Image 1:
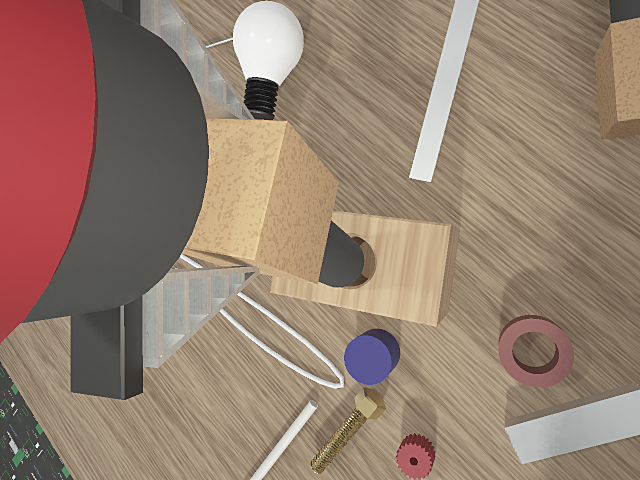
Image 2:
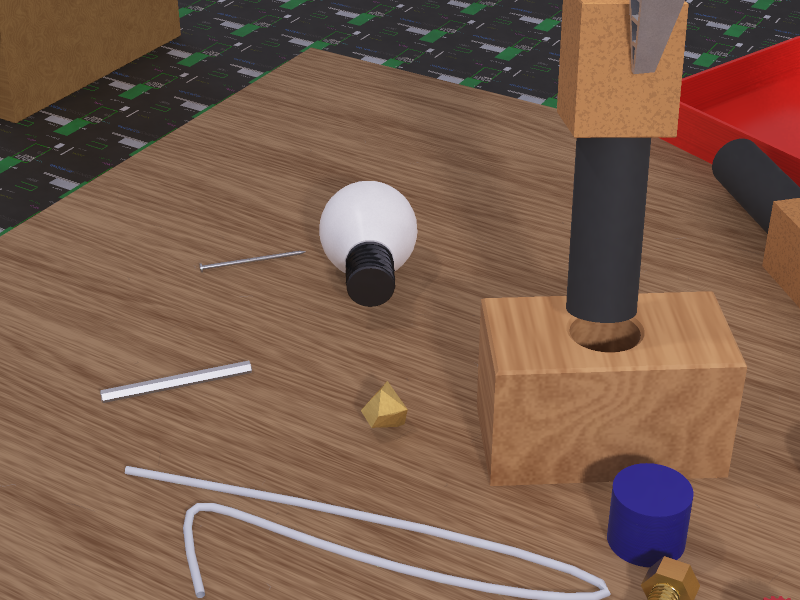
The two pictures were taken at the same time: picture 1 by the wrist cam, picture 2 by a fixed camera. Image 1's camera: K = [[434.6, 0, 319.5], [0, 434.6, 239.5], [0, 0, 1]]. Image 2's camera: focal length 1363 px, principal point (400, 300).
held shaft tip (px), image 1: (338, 261)
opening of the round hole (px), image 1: (349, 261)
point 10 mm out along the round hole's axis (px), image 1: (344, 261)
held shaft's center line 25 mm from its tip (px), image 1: (325, 253)
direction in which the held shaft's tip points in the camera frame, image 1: [0.32, 0.22, 0.92]
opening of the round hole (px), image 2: (605, 329)
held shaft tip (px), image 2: (601, 309)
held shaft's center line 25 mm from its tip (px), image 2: (605, 256)
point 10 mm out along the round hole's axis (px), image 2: (607, 311)
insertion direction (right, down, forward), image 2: [0.00, 0.83, 0.55]
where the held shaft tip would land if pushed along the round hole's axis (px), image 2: (599, 330)
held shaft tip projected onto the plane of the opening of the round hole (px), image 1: (344, 261)
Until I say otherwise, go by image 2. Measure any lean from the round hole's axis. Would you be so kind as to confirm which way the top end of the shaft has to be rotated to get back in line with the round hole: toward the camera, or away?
Toward
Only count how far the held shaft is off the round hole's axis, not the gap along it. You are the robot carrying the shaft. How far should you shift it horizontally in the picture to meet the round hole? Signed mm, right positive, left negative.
+3 mm
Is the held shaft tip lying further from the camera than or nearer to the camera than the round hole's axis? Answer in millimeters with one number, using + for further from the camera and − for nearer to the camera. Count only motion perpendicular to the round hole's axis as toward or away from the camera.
-1
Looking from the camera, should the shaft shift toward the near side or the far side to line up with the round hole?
Far side
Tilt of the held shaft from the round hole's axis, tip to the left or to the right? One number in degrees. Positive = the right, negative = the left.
1
